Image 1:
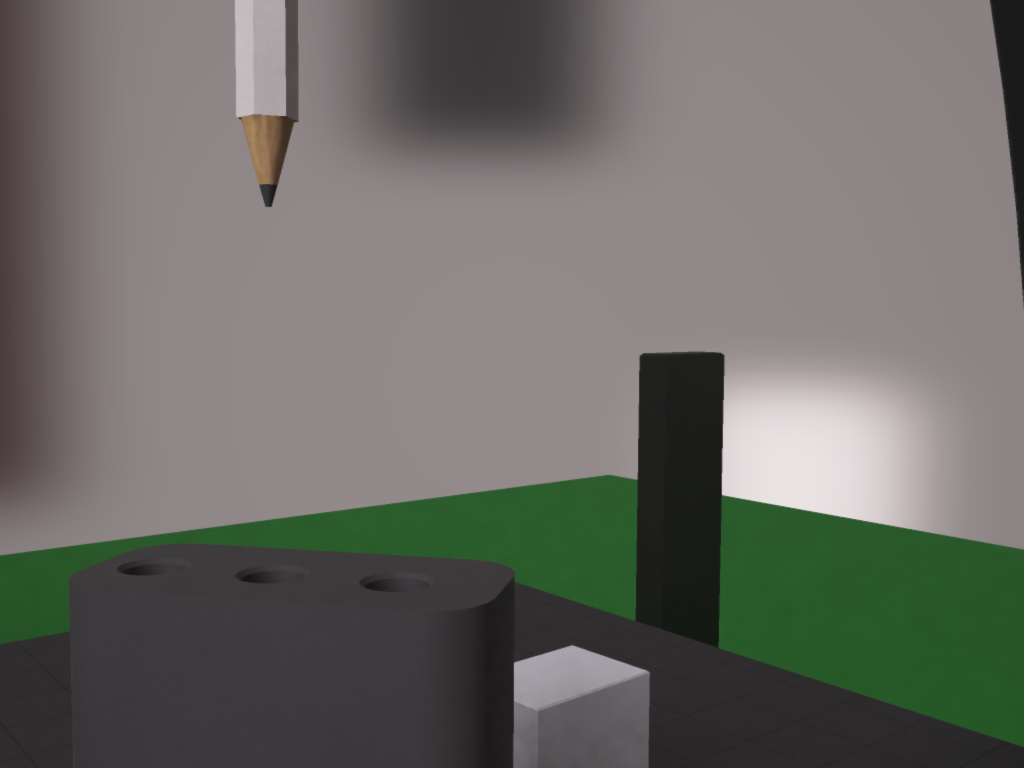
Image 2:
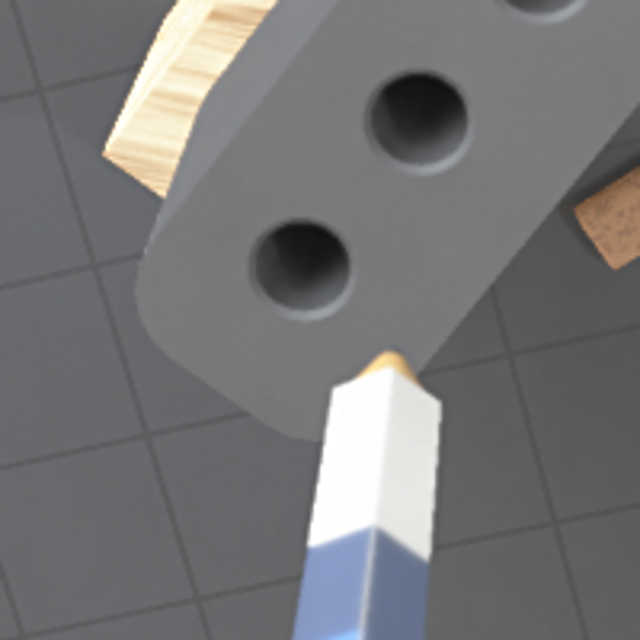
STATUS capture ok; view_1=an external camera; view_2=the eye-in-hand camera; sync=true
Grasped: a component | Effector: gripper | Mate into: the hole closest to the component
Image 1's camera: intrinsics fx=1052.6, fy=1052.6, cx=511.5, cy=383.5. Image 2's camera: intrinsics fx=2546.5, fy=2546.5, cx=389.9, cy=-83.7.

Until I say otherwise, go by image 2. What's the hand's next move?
It's lined up and straight, so guide it straight in.
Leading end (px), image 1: (268, 206)
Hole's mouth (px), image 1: (273, 573)
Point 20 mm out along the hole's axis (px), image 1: (271, 466)
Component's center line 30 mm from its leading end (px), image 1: (267, 37)
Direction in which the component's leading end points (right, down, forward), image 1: [-0.01, 1.00, 0.07]
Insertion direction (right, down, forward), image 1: [-0.01, 1.00, 0.07]
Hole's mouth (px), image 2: (419, 122)
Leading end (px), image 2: (393, 352)
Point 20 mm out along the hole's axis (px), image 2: (412, 179)
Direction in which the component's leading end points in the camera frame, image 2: [0.05, -0.25, 0.97]
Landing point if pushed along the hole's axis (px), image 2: (419, 121)
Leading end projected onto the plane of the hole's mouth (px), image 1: (272, 573)
